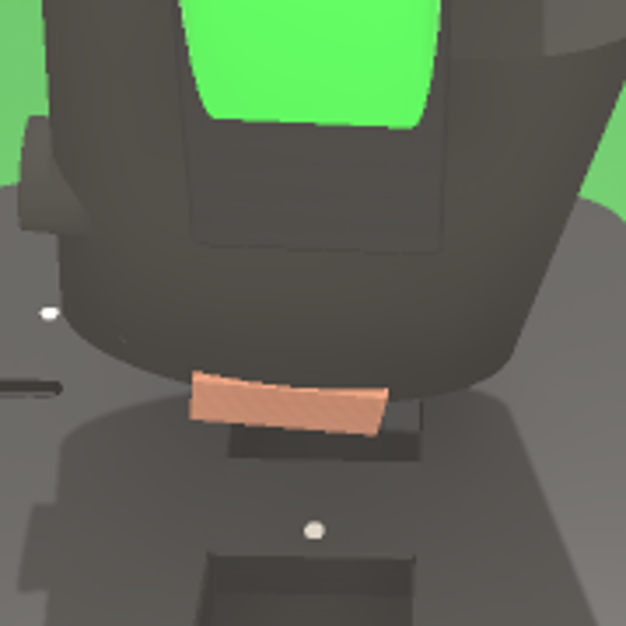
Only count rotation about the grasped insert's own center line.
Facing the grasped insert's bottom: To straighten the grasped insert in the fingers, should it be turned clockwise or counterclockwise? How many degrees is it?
5.3° counterclockwise
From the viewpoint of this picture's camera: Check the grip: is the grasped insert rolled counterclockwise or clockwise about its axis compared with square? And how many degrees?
5.3° counterclockwise
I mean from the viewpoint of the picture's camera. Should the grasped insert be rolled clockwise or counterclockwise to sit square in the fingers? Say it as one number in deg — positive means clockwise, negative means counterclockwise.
5.3
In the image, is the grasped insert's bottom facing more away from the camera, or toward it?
away
